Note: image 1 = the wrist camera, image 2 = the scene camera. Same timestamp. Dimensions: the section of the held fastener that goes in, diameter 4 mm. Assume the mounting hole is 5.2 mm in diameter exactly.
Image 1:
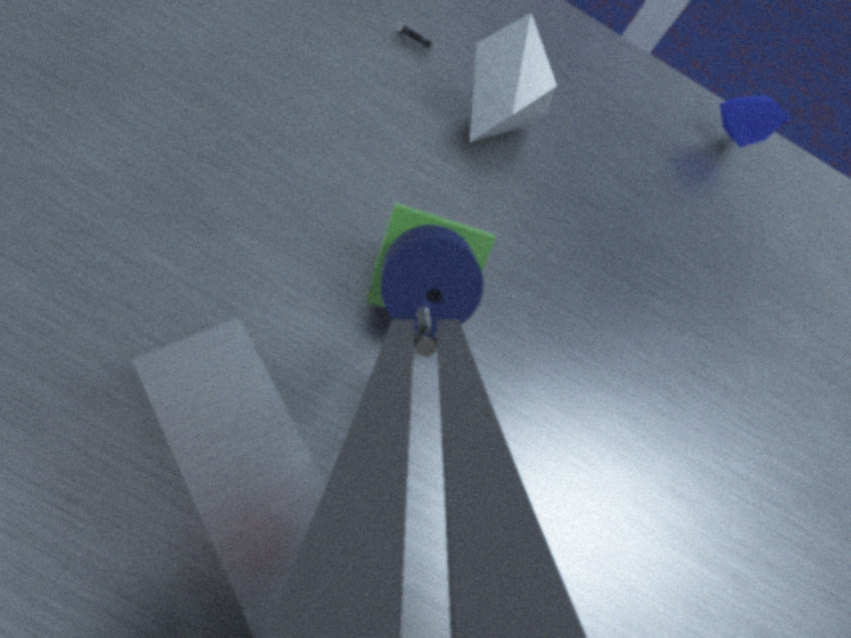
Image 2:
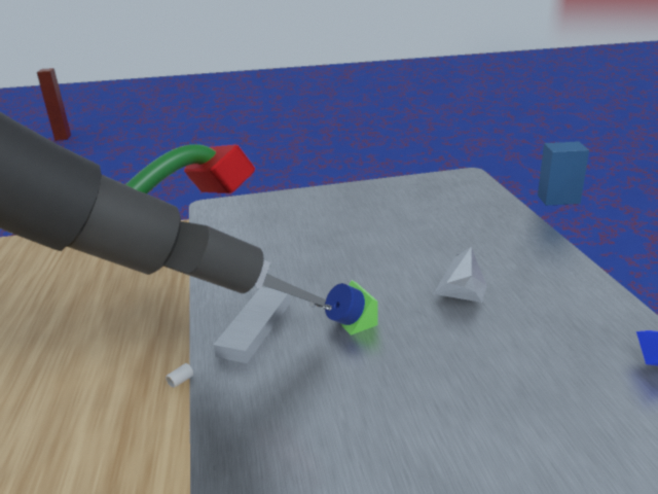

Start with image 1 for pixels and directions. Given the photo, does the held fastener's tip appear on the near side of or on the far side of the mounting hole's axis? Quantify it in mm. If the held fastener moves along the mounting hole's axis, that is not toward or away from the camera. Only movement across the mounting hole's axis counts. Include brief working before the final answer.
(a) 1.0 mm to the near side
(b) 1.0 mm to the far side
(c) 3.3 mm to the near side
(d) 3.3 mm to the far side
Image 1: leading end at (423, 312), mounting hole at (433, 297)
Image 2: leading end at (330, 307), mounting hole at (336, 305)
Let g be the gap along the axis, d the offset away from image 1's camera, and s the offset to the right in image 1
s ≈ -3.9 mm
In image 1 it looks 4.1 mm out along the axis: 0.4 g + 0.92 d + 0.03 s = 4.1
In image 2 it looks 4.4 mm out along the axis: 0.76 g - 0.11 d - 0.64 s = 4.4
Solving: g = 3.0 mm, d = 3.3 mm
So: d
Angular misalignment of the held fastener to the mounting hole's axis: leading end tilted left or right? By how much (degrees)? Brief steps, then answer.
Leading end at (423, 312)
10 mm back along its center line: (424, 329)
If it were straight, that would be at (424, 327)
The difference has a component of 0.4 px left
At about 3.42 px/mm, that's 0.4 / 3.42 = 0.1 mm
Its rear end leans asin(0.1 / 10) = 1° that way, so its leading end points right
So: right, 1°
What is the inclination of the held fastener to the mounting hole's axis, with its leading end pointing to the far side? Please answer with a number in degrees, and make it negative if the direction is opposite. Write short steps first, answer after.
Leading end at (423, 312)
10 mm back along its center line: (424, 329)
If it were straight, that would be at (424, 327)
The difference has a component of 2.0 px to the far side
At about 3.04 px/mm, that's 2.0 / 3.04 = 0.7 mm
Its rear end leans asin(0.7 / 10) = 4° that way, so its leading end points to the near side
So: -4
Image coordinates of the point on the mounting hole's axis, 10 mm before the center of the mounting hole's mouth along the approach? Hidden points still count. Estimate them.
(436, 311)
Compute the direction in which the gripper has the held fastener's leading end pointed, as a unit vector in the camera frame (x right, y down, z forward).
[-0.04, -0.50, 0.87]
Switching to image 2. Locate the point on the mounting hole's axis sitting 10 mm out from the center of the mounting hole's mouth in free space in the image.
(328, 302)
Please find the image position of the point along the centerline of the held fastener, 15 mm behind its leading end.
(316, 304)
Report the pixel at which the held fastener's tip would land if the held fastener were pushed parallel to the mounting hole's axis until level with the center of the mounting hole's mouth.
(332, 308)
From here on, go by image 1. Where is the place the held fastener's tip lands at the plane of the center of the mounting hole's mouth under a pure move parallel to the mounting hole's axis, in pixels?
(422, 308)
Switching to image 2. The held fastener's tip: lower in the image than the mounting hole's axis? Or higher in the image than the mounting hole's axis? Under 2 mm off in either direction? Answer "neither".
lower
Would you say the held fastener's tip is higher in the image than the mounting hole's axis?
no
